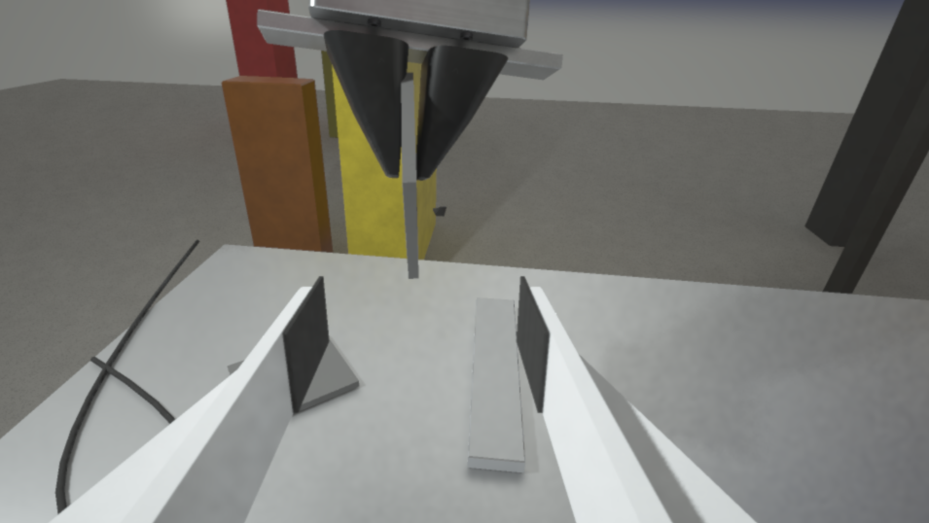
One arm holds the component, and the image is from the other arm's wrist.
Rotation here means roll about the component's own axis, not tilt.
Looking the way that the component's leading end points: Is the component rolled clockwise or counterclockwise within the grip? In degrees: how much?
clockwise, 9°
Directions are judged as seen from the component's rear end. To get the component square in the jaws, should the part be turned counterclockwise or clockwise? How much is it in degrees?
counterclockwise, 9°
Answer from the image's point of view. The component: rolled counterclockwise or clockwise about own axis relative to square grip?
counterclockwise
